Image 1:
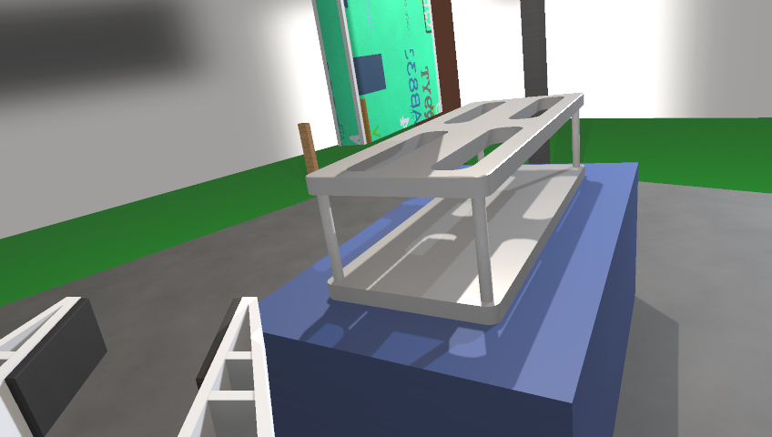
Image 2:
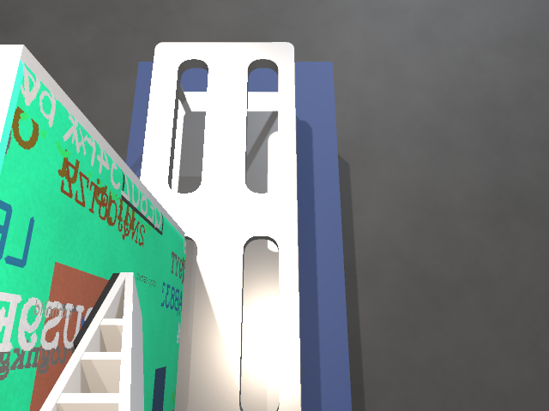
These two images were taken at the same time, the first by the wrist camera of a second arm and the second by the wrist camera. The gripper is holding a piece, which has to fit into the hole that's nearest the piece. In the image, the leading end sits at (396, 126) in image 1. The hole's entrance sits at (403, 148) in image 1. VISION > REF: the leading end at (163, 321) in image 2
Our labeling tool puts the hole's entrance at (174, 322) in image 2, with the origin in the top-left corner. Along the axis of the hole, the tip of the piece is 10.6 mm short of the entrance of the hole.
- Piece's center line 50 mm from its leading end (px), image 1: (380, 15)
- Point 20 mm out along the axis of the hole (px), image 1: (397, 106)
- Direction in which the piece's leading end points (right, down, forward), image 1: [0.15, 0.94, 0.32]
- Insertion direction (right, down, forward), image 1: [0.15, 0.94, 0.32]
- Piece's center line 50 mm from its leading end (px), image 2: (122, 315)
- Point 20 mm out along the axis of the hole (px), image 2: (162, 320)
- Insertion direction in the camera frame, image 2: [0.00, 0.31, 0.95]
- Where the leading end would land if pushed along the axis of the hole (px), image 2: (169, 322)
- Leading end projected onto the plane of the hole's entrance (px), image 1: (399, 148)
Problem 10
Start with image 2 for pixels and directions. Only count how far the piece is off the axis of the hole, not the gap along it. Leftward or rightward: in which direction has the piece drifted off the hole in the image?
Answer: Leftward
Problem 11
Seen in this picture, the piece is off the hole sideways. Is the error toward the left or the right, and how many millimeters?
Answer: Toward the left, 2.1 mm
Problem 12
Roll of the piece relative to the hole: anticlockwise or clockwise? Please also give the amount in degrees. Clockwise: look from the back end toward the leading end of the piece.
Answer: 0°
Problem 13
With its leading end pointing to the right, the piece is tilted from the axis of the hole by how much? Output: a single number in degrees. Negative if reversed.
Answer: 0
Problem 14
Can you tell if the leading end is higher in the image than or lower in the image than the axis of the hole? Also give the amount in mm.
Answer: Lower, 0.1 mm
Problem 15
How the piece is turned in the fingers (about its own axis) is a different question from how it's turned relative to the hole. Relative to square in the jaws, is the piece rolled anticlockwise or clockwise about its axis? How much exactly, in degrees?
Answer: 0°
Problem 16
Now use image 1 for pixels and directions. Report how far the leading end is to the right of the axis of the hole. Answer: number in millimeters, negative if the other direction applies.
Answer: -1.8
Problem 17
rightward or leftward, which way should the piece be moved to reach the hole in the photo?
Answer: rightward
